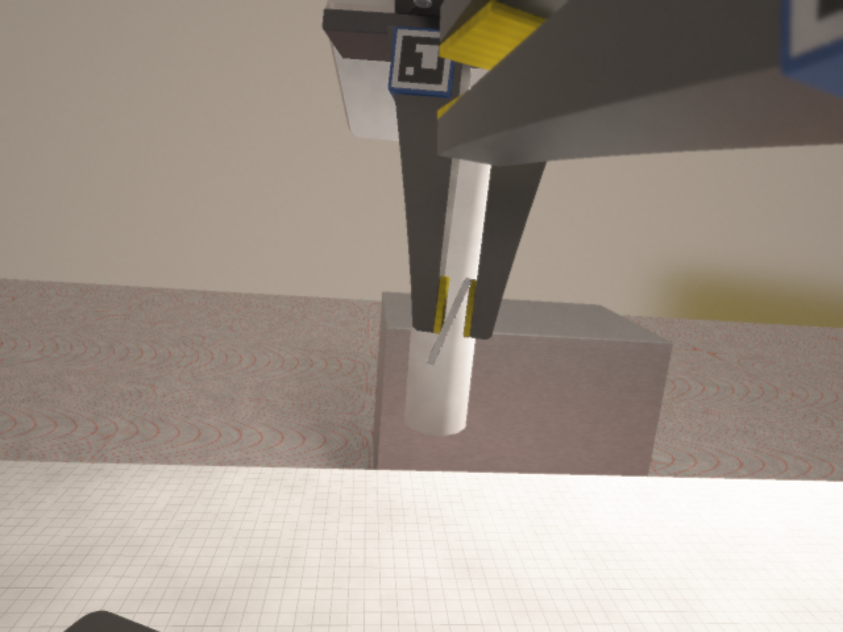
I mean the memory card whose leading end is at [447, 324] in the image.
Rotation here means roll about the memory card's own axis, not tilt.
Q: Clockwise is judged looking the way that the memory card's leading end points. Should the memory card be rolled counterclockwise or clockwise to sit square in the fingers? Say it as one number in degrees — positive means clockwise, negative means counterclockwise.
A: +18

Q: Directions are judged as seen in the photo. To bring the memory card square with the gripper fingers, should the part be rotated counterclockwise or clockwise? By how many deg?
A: counterclockwise, 18°

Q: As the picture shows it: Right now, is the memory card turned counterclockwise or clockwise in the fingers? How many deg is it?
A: clockwise, 18°
